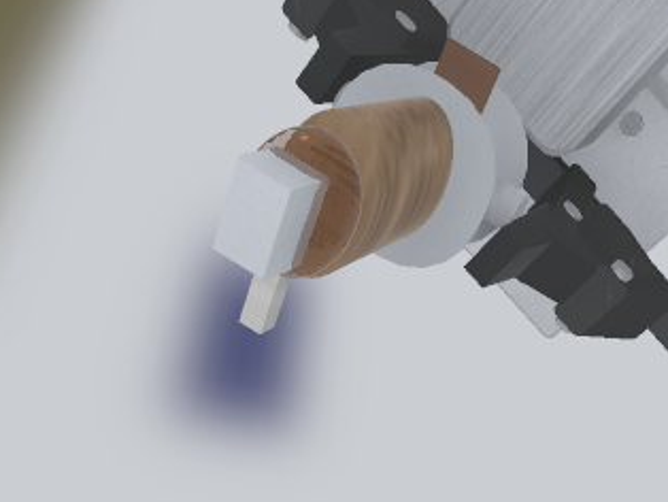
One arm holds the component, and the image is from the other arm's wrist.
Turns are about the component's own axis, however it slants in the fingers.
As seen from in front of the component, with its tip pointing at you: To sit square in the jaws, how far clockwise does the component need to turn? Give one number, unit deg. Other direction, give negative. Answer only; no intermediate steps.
+17
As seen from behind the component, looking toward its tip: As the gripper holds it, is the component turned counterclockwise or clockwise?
clockwise
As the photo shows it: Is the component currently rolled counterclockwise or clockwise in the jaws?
counterclockwise
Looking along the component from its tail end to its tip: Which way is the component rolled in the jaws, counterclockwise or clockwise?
clockwise
